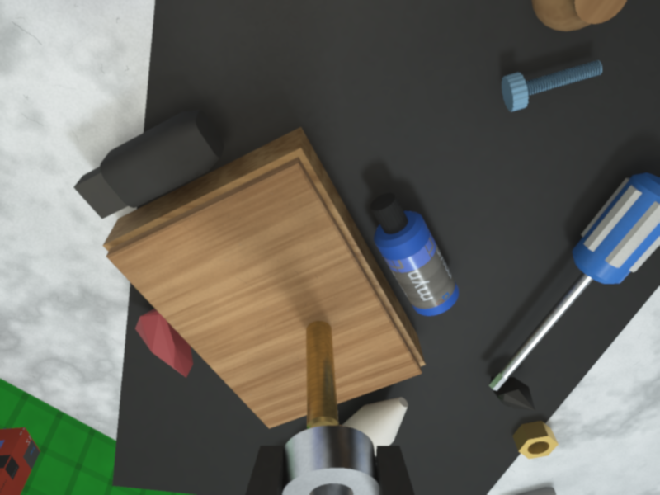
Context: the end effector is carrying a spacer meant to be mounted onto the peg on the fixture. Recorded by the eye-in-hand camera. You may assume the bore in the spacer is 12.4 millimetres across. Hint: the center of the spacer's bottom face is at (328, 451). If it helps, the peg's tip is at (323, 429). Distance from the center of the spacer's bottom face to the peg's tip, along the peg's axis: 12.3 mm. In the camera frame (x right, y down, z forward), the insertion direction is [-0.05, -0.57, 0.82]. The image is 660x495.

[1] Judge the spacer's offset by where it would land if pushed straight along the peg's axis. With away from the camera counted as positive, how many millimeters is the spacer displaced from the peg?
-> -6 mm
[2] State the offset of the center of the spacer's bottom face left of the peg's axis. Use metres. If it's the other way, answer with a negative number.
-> -0.001
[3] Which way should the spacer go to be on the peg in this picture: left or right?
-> left
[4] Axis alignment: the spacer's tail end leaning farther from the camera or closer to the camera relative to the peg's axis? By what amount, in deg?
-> 1° farther
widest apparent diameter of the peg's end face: 25 px
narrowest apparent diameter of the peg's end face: 16 px
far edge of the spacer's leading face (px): (329, 476)
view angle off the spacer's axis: 58°
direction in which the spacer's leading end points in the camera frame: [-0.06, -0.59, 0.81]
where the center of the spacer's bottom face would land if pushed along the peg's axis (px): (326, 417)
